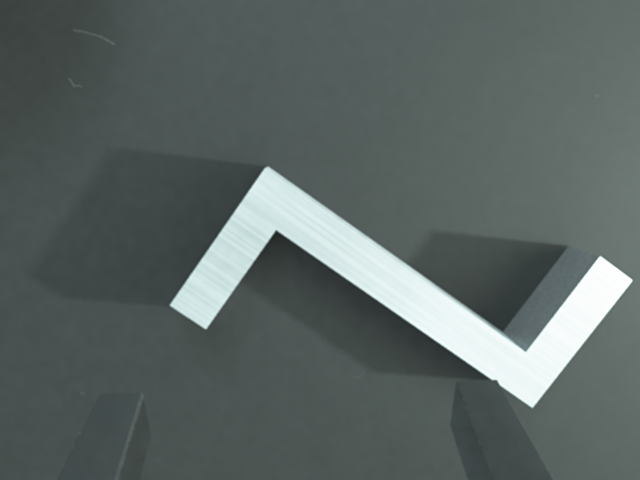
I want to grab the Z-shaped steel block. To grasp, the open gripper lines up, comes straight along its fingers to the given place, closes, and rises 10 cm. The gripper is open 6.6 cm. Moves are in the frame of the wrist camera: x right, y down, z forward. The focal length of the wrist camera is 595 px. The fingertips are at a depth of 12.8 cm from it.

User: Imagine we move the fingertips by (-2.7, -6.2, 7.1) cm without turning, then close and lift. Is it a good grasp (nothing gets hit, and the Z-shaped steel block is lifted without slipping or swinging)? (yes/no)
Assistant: no

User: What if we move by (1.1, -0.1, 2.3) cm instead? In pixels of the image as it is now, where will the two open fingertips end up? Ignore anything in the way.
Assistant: (216, 386) and (474, 376)

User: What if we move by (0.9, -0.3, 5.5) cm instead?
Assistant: (228, 353) and (442, 346)

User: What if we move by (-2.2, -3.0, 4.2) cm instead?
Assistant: (111, 267) and (343, 260)

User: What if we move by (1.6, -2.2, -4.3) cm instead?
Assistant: (169, 350) and (624, 334)
